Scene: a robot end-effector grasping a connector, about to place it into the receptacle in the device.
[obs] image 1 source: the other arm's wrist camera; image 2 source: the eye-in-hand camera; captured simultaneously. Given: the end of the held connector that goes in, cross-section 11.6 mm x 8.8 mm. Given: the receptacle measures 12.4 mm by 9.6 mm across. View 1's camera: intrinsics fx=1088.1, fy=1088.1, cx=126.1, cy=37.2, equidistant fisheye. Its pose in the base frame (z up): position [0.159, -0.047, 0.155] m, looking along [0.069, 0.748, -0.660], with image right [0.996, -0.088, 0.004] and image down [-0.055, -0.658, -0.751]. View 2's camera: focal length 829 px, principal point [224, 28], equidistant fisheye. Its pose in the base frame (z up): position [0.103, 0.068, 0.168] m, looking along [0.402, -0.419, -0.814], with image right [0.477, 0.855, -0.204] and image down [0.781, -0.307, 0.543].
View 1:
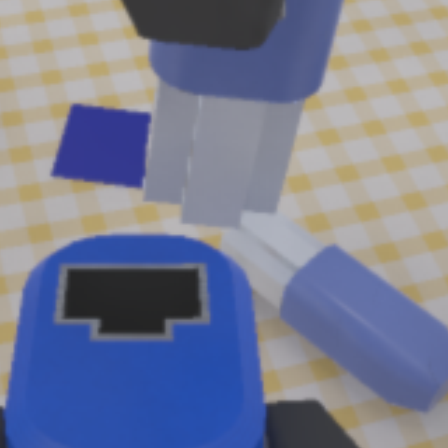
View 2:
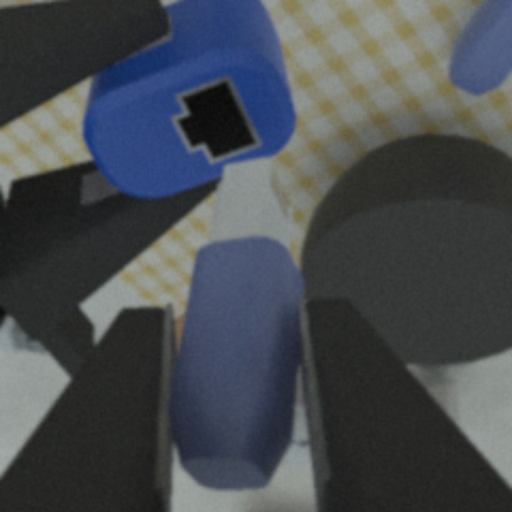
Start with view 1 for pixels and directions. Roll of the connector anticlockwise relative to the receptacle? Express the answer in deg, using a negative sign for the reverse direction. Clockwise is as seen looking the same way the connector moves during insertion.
-2

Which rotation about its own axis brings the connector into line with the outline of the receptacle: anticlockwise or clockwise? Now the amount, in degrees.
Anticlockwise, 2°

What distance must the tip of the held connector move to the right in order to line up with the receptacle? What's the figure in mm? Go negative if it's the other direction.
-7

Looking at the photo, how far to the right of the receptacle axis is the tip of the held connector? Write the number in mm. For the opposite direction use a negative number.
7

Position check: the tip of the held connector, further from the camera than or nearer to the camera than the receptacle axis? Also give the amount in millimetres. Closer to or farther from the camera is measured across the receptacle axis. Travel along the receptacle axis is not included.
Further, 3 mm

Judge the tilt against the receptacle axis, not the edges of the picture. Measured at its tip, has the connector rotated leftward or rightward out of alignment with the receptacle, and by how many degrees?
Leftward, 7°

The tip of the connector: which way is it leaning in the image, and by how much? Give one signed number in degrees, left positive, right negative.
7°

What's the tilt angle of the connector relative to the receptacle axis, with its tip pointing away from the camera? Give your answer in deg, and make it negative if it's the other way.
12

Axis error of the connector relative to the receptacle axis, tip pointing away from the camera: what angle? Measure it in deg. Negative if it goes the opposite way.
12
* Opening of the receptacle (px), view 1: [132, 293]
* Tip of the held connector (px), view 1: [209, 183]
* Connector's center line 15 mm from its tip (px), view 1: [235, 50]
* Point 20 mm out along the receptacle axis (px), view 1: [128, 102]
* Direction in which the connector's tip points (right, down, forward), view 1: [-0.09, 0.79, 0.61]
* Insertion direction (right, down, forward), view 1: [0.02, 0.90, 0.43]
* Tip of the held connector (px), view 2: [259, 186]
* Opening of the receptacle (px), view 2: [219, 120]
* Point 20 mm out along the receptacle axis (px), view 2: [224, 201]
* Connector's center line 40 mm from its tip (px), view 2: [230, 434]
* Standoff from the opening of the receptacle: 10 mm
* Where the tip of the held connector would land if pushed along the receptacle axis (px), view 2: [254, 148]
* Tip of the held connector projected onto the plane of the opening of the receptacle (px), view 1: [207, 272]

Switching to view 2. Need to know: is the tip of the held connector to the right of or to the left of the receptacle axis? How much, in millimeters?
Right, 5 mm

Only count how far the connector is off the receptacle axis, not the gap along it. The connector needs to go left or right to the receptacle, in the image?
Left
